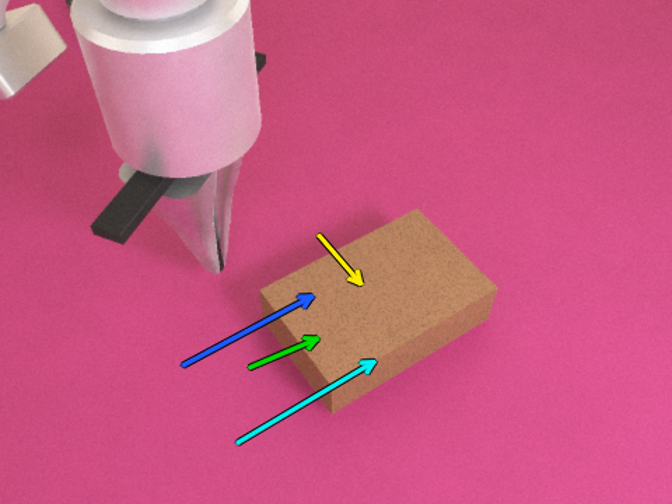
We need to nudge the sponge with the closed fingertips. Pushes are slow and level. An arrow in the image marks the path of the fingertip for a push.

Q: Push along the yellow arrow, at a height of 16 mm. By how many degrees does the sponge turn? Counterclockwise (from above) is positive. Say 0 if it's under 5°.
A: 0
